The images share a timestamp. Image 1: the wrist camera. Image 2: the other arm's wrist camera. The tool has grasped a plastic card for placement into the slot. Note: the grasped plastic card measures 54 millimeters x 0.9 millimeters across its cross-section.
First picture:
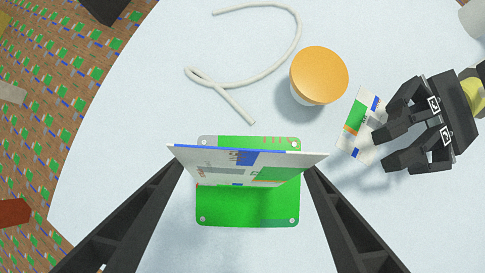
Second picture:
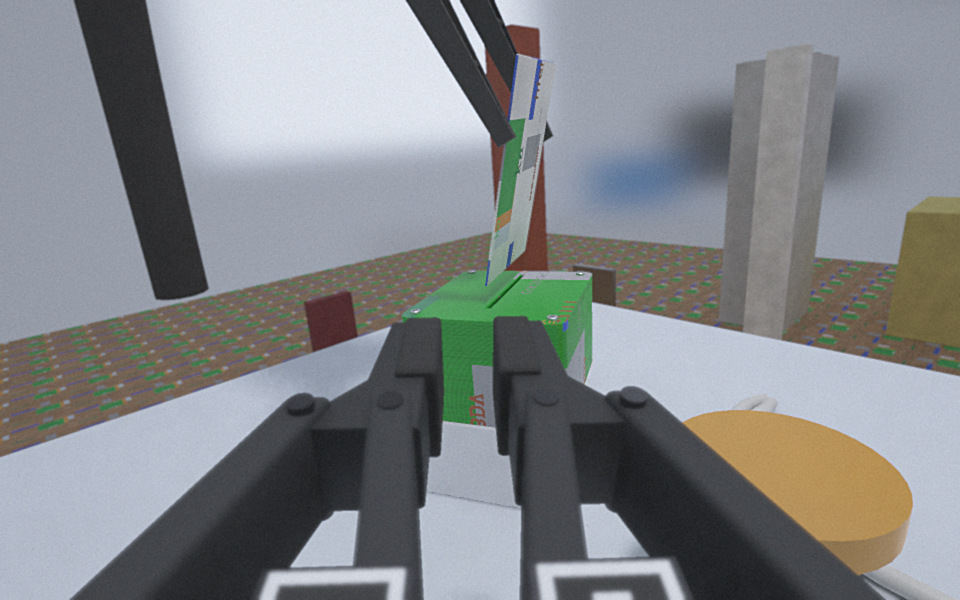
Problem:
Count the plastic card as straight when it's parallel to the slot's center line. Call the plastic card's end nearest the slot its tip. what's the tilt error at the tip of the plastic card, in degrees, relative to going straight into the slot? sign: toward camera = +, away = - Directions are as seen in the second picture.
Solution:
-7.9°

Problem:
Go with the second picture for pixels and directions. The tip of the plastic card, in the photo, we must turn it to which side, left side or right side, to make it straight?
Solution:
right

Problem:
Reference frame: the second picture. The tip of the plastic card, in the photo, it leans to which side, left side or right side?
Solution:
left

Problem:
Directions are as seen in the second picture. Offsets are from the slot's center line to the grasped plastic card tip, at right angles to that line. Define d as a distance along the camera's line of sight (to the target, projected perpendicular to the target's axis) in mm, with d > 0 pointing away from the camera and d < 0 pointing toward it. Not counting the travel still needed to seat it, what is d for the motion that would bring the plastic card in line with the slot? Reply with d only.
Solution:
-3

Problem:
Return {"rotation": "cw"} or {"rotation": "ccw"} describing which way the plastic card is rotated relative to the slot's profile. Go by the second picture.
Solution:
{"rotation": "cw"}

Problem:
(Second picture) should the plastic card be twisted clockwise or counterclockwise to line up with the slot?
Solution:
counterclockwise
